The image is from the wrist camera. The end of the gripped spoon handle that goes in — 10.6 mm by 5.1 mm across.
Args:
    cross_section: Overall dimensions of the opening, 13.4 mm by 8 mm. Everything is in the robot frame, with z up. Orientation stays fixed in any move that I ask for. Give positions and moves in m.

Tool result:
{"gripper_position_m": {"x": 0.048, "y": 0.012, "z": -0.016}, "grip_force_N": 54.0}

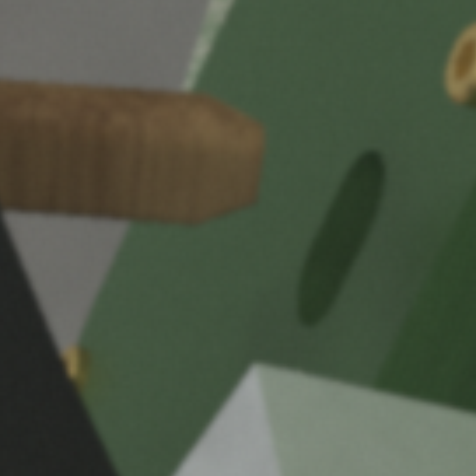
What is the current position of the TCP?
{"x": 0.048, "y": 0.012, "z": -0.016}
